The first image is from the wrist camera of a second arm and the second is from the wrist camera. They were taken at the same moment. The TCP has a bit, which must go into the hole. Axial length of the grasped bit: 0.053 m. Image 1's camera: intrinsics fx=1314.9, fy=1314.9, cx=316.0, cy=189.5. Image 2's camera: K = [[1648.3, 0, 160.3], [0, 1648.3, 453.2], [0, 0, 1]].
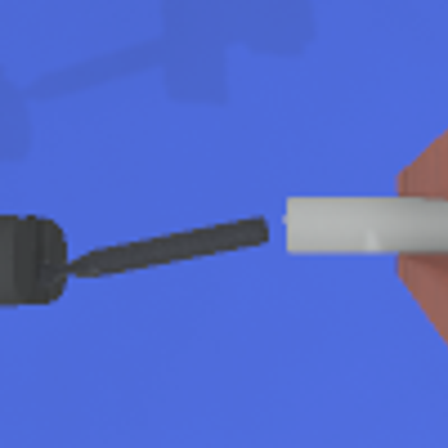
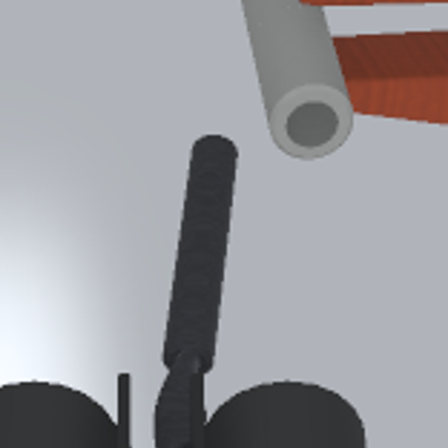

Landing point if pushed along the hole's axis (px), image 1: (289, 229)
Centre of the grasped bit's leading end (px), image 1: (266, 229)
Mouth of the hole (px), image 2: (312, 124)
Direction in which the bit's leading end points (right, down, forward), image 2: [0.11, -0.78, 0.61]
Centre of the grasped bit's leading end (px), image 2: (215, 149)
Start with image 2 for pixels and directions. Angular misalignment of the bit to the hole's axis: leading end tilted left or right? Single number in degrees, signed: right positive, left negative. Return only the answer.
12
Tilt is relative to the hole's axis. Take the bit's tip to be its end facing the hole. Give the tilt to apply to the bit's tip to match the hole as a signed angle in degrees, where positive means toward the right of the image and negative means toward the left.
-12°
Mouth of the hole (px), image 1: (286, 225)
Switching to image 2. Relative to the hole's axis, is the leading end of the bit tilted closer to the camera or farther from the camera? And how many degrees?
8° closer
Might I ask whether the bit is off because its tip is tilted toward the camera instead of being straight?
Yes
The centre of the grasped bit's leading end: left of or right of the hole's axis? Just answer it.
Left
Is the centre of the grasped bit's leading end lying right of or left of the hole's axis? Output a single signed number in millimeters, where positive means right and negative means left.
-8.4
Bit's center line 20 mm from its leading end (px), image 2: (192, 324)
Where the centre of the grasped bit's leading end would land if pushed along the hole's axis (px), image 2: (211, 130)
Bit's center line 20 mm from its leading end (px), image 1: (128, 257)
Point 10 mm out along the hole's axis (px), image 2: (328, 188)
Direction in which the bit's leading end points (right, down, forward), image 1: [0.96, -0.20, -0.18]
